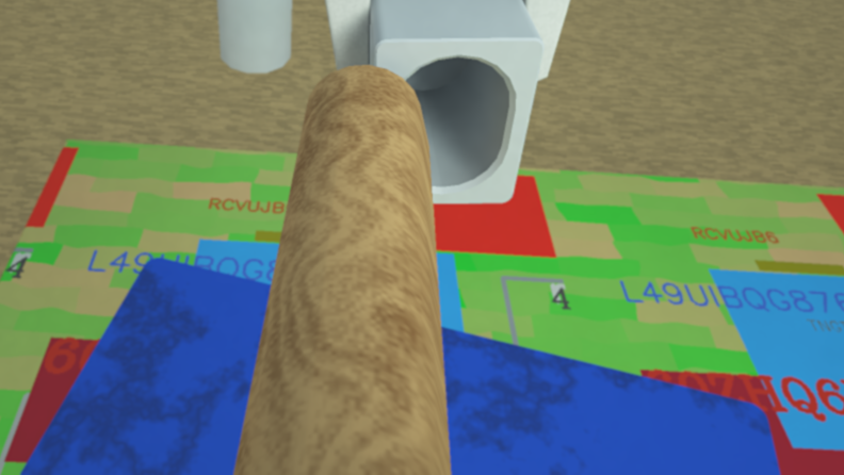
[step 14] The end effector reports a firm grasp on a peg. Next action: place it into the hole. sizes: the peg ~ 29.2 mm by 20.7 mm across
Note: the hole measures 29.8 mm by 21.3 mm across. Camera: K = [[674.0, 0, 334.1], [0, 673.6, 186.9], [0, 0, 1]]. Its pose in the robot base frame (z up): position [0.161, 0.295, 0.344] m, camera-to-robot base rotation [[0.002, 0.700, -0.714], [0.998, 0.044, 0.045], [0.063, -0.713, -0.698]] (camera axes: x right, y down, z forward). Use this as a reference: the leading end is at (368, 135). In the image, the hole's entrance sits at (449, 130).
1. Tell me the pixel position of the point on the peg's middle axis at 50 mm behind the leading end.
(355, 357)
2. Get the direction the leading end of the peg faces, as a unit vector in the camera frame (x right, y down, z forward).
[0.07, -0.62, 0.78]
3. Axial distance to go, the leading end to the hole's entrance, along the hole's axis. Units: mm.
3 mm
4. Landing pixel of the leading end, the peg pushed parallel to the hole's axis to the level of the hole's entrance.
(368, 127)
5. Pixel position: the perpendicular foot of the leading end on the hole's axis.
(451, 138)
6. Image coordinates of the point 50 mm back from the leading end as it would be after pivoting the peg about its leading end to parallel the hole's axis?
(386, 368)
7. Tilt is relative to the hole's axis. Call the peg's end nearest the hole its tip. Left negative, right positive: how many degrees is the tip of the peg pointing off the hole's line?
4°
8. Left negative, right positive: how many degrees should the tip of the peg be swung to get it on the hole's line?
-4°
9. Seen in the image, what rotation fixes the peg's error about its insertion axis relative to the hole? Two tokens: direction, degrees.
clockwise 15
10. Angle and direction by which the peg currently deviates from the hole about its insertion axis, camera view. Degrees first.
15° counterclockwise
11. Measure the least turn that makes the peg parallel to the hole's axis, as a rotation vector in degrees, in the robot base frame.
[0, 2, 5]
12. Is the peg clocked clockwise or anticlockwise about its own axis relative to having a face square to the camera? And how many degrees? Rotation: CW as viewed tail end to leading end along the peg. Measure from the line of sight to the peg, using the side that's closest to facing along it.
anticlockwise, 16 deg
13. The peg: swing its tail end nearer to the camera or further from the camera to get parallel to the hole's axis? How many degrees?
further, 3 deg
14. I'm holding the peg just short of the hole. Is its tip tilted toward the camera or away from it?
Away from the camera.
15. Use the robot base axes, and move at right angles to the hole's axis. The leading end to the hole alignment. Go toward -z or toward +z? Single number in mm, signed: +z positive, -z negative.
0
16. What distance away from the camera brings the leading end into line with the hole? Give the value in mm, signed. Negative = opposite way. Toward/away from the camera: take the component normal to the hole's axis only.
4
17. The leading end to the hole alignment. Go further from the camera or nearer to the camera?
further
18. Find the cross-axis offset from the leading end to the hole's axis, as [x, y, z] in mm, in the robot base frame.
[0.0, 15.3, 0.3]
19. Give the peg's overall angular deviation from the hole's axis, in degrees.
5 deg
